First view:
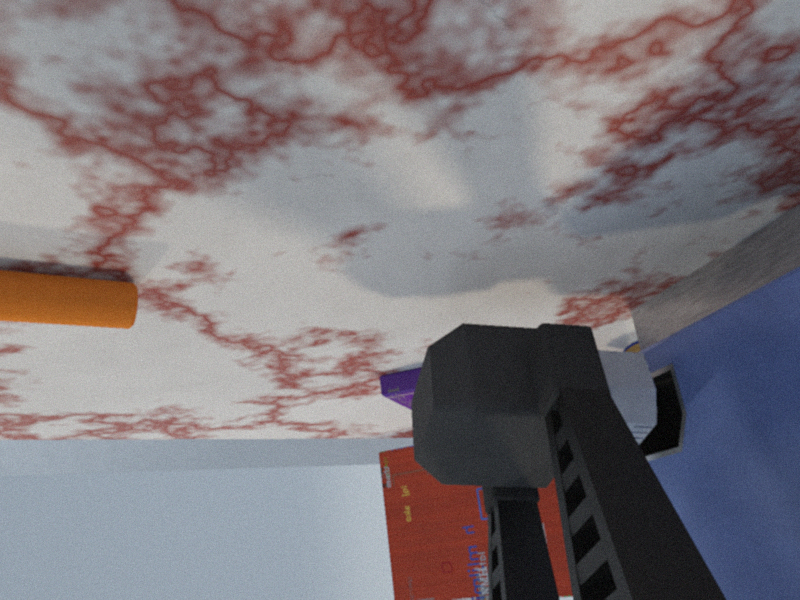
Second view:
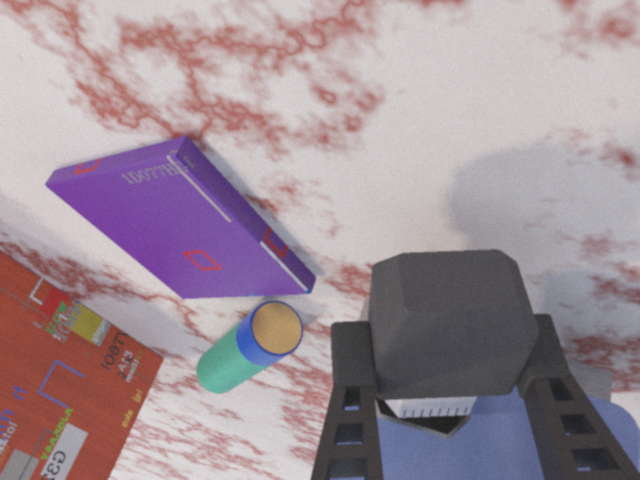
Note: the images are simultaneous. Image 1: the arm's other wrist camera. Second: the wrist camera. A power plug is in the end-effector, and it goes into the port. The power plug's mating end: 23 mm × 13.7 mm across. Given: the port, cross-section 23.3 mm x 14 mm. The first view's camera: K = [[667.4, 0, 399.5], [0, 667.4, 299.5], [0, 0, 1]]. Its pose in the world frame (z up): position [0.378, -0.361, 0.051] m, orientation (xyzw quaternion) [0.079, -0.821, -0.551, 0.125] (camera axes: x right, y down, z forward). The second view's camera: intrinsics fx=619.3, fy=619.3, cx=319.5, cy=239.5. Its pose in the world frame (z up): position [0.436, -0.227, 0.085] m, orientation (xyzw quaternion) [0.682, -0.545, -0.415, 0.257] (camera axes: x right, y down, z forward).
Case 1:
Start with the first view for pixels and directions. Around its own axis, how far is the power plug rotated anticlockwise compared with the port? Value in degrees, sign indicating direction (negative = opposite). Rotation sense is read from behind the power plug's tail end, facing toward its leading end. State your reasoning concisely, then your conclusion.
Across its leading end, its midline runs from (620, 386) to (639, 445)
Matched to the port, that would run from (625, 381) to (634, 449)
So it's rolled about 19° anticlockwise
So: 19
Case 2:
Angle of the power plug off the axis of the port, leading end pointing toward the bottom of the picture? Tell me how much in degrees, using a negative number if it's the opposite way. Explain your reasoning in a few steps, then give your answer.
Leading end at (629, 415)
30 mm back along its center line: (483, 407)
If it were straight, that would be at (492, 424)
The difference has a component of 17.7 px toward the top of the picture
At about 5.35 px/mm, that's 17.7 / 5.35 = 3.3 mm
Its tail end leans asin(3.3 / 30) = 6° that way, so its leading end points toward the bottom of the picture
So: 6
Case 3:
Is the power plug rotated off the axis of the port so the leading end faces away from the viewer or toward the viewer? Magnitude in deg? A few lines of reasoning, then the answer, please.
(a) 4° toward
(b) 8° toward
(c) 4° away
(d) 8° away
If it were straight, the power plug would be seen about 55° from end-on
It's seen about 63° from end-on
Its tail end leans 63 - 55 = 8° away from the viewer, so its leading end points toward the viewer
So: b
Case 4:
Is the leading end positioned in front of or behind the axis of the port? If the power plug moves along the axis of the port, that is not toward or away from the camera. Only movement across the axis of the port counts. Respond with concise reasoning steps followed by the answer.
The first view: leading end at (629, 415), port at (643, 419)
The second view: leading end at (429, 389), port at (419, 396)
Let g be the gap along the axis, d the offset away from the first view's camera, and s the offset downward in the first view
s ≈ -1.1 mm
In the first view it looks 2.6 mm out along the axis: 0.81 g + 0.59 d = 2.6
In the second view it looks 0.9 mm across the axis (right is positive): -0.99 d + 0.14 s = 0.9
Solving: g = 4.0 mm, d = -1.1 mm
So: in front
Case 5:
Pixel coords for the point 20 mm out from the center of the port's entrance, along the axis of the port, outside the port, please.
(556, 425)
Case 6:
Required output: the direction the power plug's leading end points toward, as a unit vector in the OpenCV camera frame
[0.99, 0.07, 0.14]
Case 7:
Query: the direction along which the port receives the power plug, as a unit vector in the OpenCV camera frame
[0.96, -0.01, 0.29]
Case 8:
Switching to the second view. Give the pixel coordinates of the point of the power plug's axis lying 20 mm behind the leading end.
(440, 343)
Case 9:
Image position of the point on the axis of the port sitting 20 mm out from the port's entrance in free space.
(438, 366)
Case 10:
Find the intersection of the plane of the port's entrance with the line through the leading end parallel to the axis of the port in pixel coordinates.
(425, 394)
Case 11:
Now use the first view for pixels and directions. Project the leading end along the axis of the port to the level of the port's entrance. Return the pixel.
(646, 413)
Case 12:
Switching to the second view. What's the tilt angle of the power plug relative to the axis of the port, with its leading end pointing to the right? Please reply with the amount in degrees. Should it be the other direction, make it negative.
4
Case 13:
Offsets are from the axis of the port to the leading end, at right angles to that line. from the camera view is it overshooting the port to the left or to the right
to the right
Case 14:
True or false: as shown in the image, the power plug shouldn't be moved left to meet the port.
False
